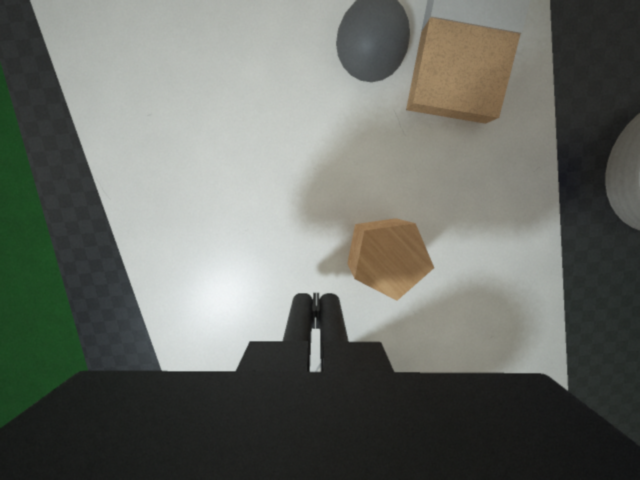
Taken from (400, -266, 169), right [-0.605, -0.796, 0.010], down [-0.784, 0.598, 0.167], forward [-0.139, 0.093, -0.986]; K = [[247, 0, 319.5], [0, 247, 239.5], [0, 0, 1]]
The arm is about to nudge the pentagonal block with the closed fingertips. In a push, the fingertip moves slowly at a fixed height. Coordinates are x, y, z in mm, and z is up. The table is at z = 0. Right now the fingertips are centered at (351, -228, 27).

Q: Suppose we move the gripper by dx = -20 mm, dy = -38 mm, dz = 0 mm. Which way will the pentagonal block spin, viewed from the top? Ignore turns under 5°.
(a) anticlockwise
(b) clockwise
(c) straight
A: a

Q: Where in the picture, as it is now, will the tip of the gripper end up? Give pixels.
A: (385, 288)

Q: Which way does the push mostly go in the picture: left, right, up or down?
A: right

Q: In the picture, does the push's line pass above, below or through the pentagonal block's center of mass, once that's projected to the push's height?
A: Below it

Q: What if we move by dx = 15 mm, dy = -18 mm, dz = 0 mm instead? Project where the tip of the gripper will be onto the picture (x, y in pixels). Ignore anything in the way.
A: (324, 264)

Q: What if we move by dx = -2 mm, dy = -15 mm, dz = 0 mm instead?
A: (338, 289)

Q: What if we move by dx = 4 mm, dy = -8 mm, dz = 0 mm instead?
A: (322, 287)

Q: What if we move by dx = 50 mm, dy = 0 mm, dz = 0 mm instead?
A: (263, 235)
